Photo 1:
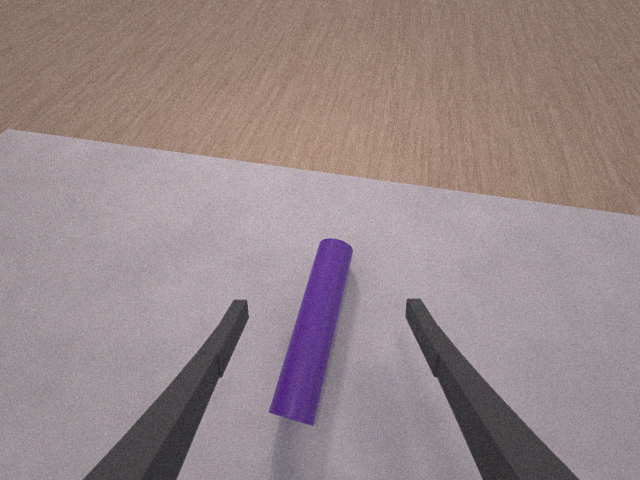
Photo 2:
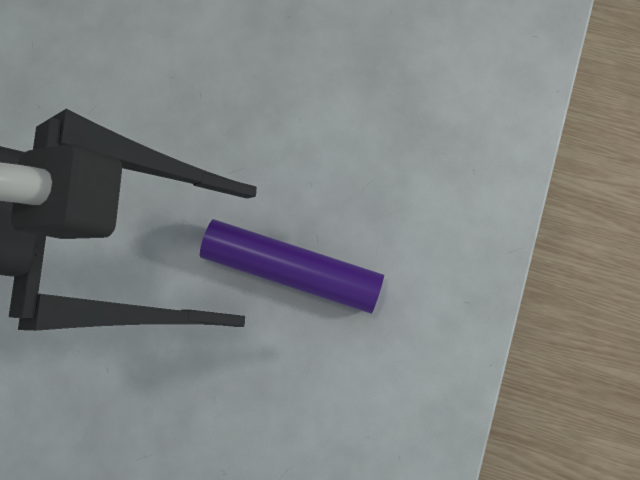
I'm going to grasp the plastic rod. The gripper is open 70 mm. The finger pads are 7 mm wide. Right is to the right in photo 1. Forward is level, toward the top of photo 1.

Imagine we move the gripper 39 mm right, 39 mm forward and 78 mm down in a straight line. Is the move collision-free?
No
